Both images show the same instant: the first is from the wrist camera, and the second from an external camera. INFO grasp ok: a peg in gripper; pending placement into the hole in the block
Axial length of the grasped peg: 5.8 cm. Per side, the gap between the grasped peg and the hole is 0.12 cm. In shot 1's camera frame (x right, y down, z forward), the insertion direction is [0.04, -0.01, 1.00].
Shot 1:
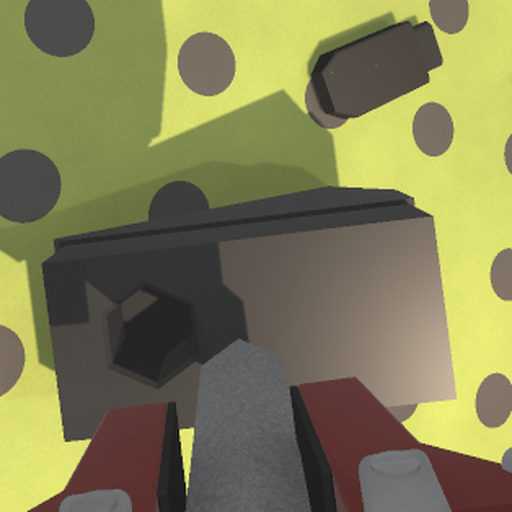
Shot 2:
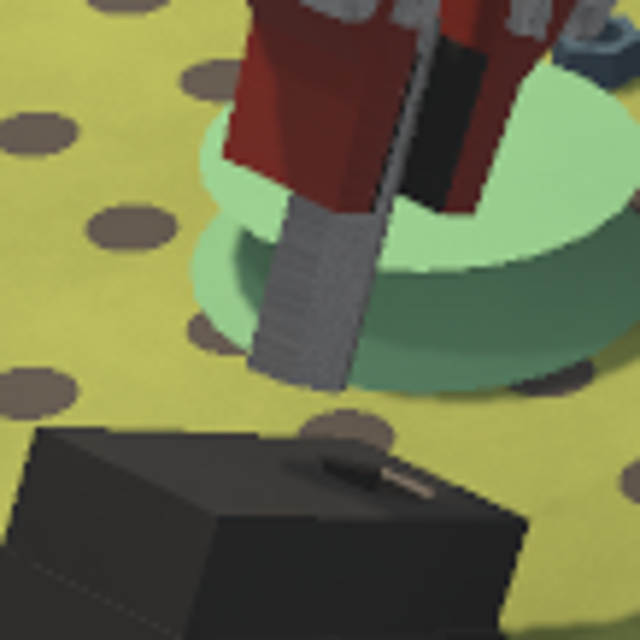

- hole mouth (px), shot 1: (150, 335)
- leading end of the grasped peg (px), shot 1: (244, 384)
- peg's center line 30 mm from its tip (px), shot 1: (248, 476)
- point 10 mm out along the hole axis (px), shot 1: (144, 352)
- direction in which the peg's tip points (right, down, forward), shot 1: [0.04, -0.05, 1.00]
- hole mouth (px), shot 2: (373, 479)
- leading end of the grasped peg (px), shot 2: (296, 378)
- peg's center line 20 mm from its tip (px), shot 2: (328, 253)
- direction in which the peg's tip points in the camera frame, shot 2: [-0.27, 0.93, 0.24]
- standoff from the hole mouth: 13.7 mm
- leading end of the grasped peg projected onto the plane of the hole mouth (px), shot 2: (271, 461)
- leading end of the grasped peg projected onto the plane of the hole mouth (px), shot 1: (243, 358)
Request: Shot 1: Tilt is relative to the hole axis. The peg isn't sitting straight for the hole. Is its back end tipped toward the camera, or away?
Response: Away
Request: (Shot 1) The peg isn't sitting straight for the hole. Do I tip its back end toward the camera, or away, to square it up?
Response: Toward
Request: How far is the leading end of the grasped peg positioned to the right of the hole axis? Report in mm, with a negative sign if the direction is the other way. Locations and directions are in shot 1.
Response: 19.6
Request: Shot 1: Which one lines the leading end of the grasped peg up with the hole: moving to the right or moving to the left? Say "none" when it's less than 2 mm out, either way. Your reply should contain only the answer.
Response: left
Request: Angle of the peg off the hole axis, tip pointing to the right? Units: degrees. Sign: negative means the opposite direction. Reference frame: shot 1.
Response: -0.7
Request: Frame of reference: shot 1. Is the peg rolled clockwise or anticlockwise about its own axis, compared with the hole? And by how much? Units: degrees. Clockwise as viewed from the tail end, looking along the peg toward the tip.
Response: 0.0°
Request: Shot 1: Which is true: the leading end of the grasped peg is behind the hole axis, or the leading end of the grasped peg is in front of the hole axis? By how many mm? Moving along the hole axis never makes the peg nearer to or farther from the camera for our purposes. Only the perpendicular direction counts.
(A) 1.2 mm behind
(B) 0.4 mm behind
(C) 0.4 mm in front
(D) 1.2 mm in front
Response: A
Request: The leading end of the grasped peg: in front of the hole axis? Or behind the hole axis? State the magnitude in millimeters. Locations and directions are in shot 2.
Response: in front, 11.1 mm
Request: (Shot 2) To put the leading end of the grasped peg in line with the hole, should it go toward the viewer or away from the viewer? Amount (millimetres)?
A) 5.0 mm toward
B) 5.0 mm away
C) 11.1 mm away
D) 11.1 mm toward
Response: C
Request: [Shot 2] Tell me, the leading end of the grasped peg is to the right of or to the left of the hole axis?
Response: left
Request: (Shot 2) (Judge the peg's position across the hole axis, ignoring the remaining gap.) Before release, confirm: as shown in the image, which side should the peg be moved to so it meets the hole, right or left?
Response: Right
